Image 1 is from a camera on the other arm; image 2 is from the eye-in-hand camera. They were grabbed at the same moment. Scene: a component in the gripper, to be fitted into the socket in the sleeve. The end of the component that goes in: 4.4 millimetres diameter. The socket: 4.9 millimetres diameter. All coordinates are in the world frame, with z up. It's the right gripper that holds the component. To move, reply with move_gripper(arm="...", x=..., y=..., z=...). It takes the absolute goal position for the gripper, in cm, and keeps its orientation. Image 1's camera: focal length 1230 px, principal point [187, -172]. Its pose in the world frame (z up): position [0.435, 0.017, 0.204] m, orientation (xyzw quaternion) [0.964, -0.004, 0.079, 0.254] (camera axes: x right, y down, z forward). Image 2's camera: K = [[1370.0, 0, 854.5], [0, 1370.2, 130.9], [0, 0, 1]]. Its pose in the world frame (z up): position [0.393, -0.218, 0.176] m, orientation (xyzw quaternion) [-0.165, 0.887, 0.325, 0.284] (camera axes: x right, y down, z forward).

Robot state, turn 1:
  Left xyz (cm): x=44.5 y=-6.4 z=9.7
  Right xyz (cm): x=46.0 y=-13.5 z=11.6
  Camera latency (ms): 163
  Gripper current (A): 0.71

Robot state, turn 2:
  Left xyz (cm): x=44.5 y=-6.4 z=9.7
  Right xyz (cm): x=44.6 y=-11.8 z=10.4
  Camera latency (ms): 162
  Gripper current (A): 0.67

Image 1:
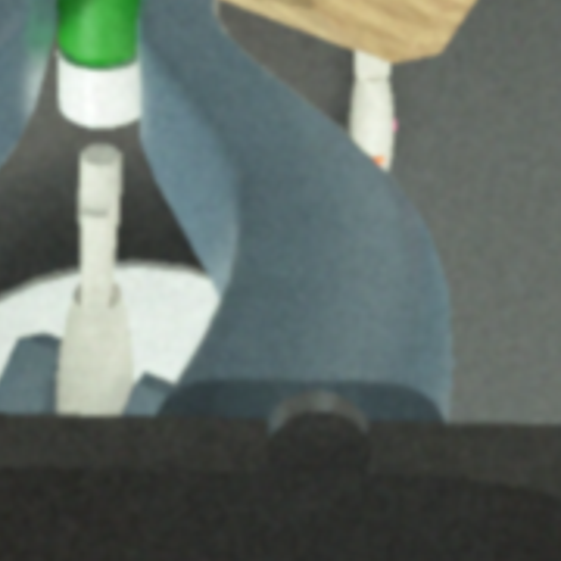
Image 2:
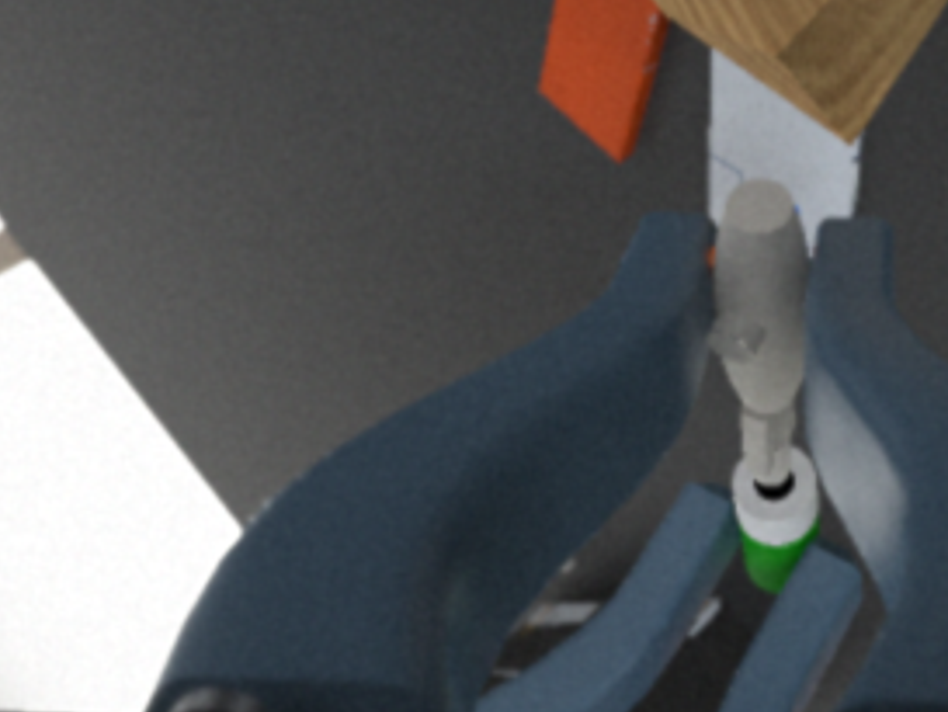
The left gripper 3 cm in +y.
move_gripper(arm="left", x=44.5, y=-3.4, z=9.7)
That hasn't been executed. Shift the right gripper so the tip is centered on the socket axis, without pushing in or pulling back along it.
move_gripper(arm="right", x=44.7, y=-11.8, z=10.3)
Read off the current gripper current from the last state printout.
0.67 A
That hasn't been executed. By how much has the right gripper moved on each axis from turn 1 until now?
x=-1.4 y=1.7 z=-1.2
